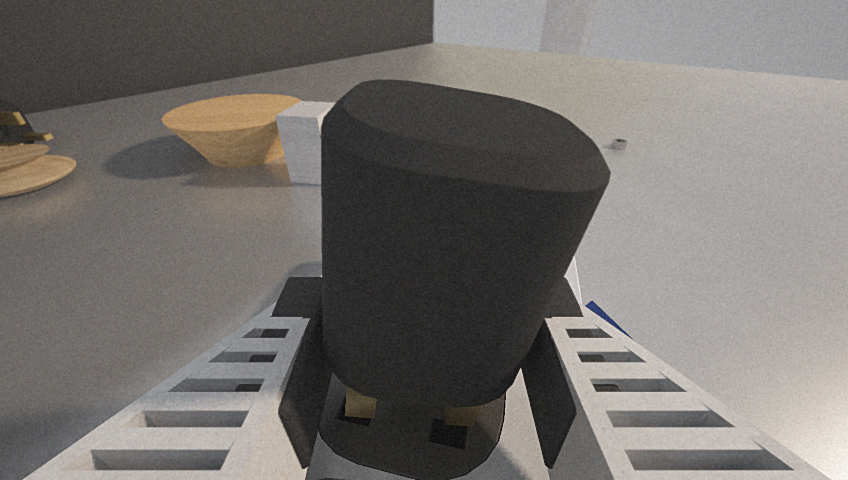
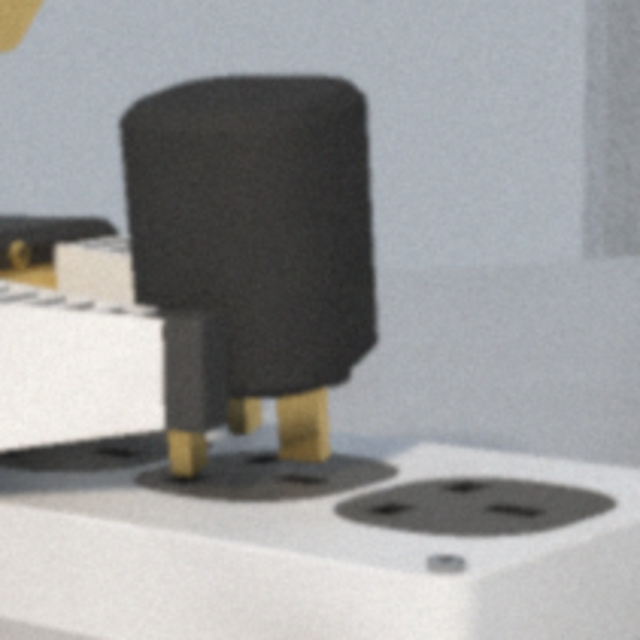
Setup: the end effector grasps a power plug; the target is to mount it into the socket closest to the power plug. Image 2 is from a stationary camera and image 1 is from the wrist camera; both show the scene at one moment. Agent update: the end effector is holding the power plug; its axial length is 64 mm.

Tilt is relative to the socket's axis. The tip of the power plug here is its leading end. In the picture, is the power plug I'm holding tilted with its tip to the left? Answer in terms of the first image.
Yes
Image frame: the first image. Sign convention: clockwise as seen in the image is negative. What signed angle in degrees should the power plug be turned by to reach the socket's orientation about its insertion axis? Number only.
-13
